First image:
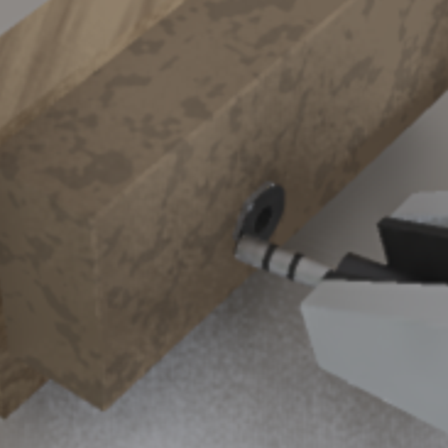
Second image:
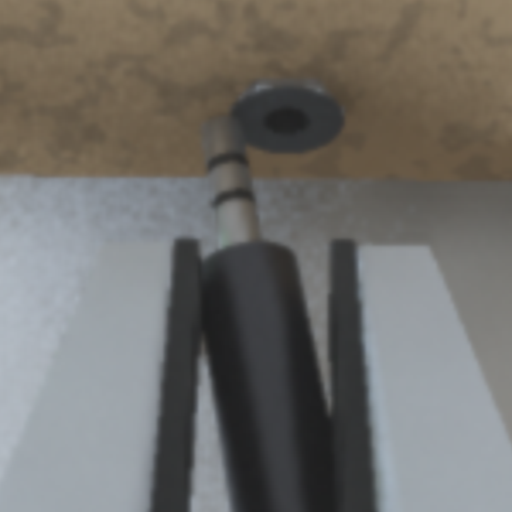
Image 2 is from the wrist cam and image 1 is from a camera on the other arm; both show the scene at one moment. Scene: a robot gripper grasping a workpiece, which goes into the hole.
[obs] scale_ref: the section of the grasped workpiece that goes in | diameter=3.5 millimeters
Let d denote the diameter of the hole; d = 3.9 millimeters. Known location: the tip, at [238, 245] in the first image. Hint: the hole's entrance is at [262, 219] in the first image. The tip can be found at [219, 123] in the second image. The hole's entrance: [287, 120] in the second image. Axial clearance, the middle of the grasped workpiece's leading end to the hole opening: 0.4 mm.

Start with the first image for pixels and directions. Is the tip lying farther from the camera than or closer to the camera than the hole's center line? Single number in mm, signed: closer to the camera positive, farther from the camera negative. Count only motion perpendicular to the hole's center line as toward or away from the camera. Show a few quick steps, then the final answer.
The first image: tip at [238, 245], hole at [262, 219]
The second image: tip at [219, 123], hole at [287, 120]
Let g be the gap along the axis, d the offset away from the first image's camera, and s the offset downward in the first image
s ≈ 4.3 mm
In the first image it looks -1.2 mm out along the axis: 0.91 g + 0.42 d = -1.2
In the second image it looks -5.6 mm across the axis (right is positive): 0.62 d - 0.78 s = -5.6
Solving: g = 0.4 mm, d = -3.6 mm
Final answer: +3.6

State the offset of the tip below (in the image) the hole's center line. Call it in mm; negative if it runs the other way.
+4.3

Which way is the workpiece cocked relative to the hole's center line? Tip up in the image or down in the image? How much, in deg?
8° down

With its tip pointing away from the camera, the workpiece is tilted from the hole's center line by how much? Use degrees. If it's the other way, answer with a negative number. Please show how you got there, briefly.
If it were straight, the workpiece would be seen about 65° from end-on
It's seen about 71° from end-on
Its tail end leans 71 - 65 = 6° farther from the camera, so its tip points closer to the camera
Final answer: -6
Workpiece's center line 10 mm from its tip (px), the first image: [310, 272]
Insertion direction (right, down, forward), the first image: [-0.78, -0.48, 0.40]
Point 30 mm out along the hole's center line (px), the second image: [289, 472]
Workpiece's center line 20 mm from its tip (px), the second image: [258, 340]
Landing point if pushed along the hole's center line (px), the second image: [219, 120]
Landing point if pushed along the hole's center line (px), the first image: [236, 244]
